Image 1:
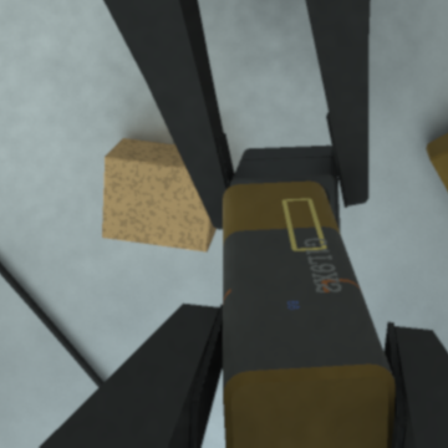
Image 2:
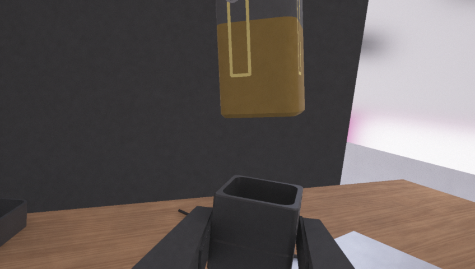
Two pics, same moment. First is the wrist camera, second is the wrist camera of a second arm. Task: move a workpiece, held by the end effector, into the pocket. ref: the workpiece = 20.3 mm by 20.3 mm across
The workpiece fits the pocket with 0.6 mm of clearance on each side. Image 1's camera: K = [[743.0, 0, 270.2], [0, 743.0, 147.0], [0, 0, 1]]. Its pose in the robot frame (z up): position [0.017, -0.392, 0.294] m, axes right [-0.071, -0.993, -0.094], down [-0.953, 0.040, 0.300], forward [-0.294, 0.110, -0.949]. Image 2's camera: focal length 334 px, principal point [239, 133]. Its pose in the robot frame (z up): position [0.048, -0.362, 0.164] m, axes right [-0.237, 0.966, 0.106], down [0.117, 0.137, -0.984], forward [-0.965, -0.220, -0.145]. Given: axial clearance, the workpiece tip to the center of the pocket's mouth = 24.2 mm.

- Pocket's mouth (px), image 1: [285, 226]
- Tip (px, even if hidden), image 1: [274, 228]
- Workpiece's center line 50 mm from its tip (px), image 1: [298, 374]
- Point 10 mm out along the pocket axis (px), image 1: [282, 244]
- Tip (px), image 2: [265, 115]
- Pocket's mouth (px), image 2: [262, 189]
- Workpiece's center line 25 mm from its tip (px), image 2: [261, 22]
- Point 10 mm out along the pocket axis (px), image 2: [265, 158]
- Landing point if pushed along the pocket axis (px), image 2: [255, 199]
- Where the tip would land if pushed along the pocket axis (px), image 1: [283, 186]
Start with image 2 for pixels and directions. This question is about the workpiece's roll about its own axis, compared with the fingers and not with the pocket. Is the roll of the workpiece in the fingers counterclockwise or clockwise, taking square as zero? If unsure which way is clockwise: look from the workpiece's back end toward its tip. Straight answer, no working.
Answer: Counterclockwise
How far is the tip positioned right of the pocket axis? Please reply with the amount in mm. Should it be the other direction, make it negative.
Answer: -1.7
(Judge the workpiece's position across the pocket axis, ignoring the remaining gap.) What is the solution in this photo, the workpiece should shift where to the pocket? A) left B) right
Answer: B
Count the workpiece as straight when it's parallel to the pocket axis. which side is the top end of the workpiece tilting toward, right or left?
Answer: left
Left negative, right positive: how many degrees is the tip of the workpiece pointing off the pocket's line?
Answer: 9°
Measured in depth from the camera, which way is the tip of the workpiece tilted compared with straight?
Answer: Toward the camera
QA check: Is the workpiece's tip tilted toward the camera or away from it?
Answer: The tip is tilted 2° toward the camera.
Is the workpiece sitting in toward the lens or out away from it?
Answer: in
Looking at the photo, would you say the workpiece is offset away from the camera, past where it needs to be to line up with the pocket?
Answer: No
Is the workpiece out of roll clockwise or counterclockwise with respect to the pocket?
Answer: Clockwise
